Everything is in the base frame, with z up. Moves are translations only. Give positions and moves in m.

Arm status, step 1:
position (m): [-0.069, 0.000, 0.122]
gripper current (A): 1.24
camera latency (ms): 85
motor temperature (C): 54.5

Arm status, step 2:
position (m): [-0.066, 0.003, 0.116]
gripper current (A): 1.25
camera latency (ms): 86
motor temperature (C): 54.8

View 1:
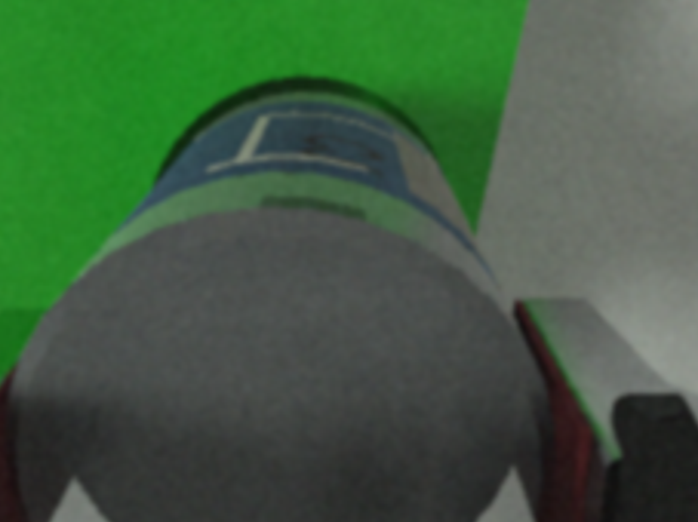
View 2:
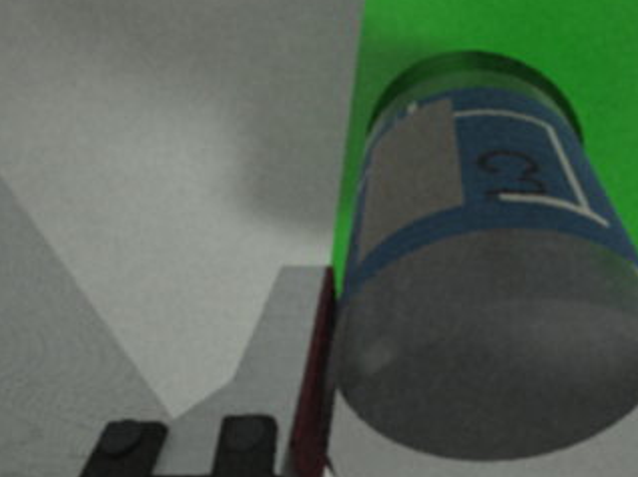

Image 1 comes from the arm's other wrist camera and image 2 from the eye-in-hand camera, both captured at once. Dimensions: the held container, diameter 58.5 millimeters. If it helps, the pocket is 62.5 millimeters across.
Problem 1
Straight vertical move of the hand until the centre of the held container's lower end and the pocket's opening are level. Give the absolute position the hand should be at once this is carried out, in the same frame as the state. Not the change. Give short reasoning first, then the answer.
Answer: Now at [-0.066, 0.003, 0.116]
Move by [0.000, 0.000, -0.007]
x: -0.066 + 0.000 = -0.066
y: 0.003 + 0.000 = 0.003
z: 0.116 - 0.007 = 0.109
Final answer: [-0.066, 0.003, 0.109]

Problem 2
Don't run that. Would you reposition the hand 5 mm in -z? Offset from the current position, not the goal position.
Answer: [0.000, 0.000, -0.005]

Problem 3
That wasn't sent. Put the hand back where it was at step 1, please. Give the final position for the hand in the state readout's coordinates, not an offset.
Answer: [-0.069, 0.000, 0.122]
